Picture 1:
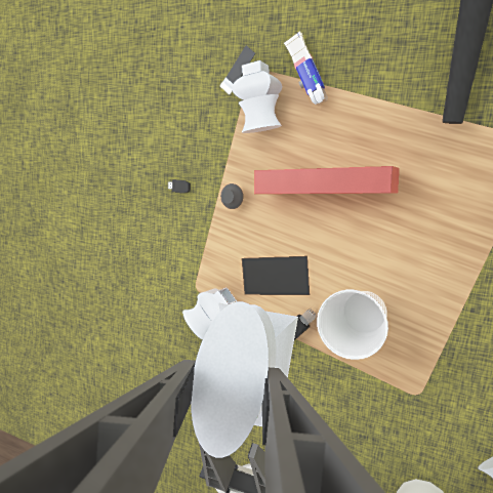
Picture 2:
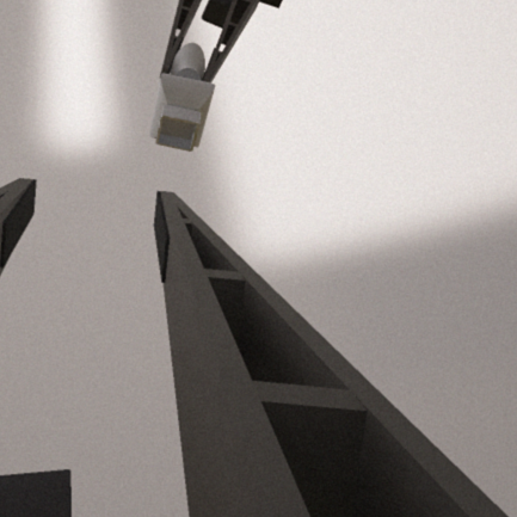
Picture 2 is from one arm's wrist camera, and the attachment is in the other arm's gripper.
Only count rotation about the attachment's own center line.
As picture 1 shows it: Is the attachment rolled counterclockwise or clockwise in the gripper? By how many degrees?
clockwise, 5°
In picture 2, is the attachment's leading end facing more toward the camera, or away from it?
toward
